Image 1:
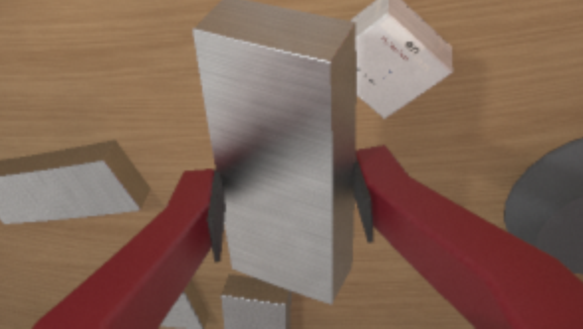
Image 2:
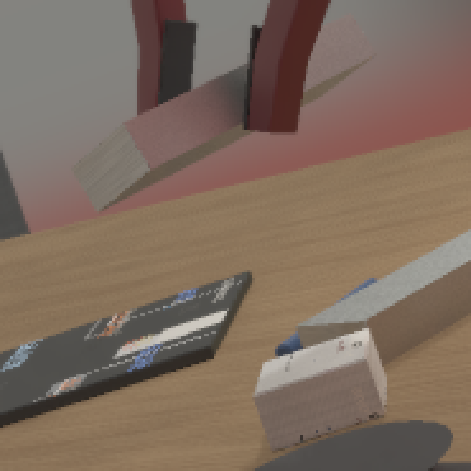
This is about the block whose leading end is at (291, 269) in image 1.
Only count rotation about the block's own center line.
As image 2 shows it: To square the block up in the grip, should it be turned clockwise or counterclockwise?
clockwise
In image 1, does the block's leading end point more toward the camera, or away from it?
away
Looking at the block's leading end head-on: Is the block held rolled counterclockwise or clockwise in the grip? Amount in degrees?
31° counterclockwise
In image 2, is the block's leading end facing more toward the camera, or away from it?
toward
